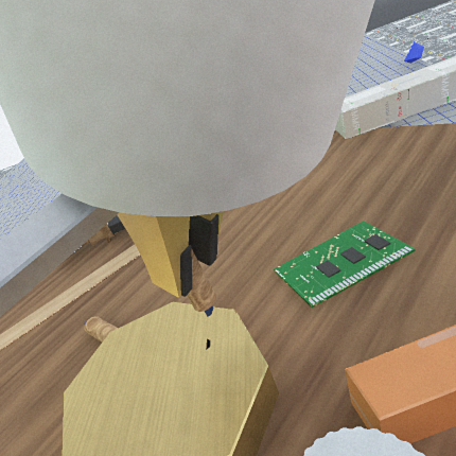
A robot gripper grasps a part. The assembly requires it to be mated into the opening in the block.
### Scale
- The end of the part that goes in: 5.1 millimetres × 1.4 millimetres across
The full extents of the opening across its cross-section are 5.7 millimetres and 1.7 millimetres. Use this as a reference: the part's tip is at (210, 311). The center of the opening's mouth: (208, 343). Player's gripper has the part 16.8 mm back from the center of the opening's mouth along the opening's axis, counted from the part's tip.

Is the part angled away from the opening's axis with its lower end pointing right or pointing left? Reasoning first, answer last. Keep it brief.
Lower end at (210, 311)
10 mm back along its center line: (200, 292)
If it were straight, that would be at (201, 292)
The difference has a component of 1.5 px left
At about 2.81 px/mm, that's 1.5 / 2.81 = 0.5 mm
Its tail end leans asin(0.5 / 10) = 3° that way, so its lower end points right
Final answer: Right
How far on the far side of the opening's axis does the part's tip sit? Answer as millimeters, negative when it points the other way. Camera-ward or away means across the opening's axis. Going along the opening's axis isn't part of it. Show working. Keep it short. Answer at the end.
Lower end at (210, 311), opening at (208, 343)
Gap along the axis ≈ 16.8 mm
Pushed straight in, it lands at (224, 340)
Its miss has a component of 4.2 px toward the camera
Scale that way ≈ 1.84 px/mm
Offset = 4.2 / 1.84 = 2.3 mm
Final answer: -2.3
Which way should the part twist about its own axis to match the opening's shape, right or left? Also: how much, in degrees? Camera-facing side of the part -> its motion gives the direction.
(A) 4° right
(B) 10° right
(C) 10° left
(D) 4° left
B
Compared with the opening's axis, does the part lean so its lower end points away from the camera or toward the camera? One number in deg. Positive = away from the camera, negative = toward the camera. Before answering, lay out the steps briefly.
If it were straight, the part would be seen about 48° from end-on
It's seen about 52° from end-on
Its tail end leans 52 - 48 = 4° away from the camera, so its lower end points toward the camera
Final answer: -4
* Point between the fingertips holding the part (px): (185, 268)
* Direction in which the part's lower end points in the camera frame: [0.41, 0.75, 0.52]
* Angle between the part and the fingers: 29°
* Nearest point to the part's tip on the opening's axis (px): (193, 315)
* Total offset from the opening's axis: 6.8 mm
